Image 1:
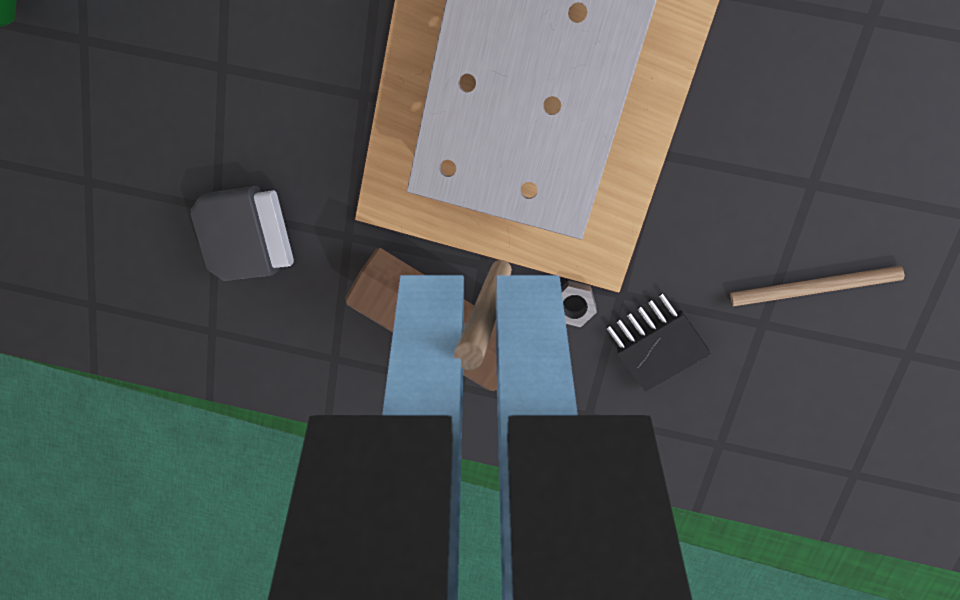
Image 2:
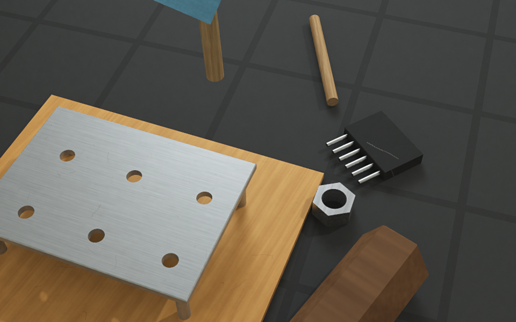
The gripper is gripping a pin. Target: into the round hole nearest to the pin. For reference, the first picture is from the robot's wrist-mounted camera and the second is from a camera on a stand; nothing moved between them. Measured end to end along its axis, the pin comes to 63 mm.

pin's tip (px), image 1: [501, 269]
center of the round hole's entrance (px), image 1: [528, 190]
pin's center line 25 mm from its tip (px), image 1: [490, 296]
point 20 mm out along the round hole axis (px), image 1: [525, 201]
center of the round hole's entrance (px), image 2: [204, 197]
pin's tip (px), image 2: [215, 75]
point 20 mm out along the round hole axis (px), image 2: [200, 165]
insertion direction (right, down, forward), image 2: [0.00, 0.65, 0.76]
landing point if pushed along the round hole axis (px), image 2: [224, 206]
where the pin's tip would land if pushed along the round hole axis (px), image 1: [520, 213]

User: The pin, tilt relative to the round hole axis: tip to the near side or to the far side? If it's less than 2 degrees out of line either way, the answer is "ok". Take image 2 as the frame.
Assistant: ok

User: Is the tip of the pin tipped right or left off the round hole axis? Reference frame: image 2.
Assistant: right

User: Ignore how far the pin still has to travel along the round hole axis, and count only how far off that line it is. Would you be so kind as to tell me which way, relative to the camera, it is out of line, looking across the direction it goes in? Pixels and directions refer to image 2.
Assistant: Toward the camera

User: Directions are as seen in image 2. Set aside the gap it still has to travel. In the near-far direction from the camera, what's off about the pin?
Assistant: It's too near the camera.

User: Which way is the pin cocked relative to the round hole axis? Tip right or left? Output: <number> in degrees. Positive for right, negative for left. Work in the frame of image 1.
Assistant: 0
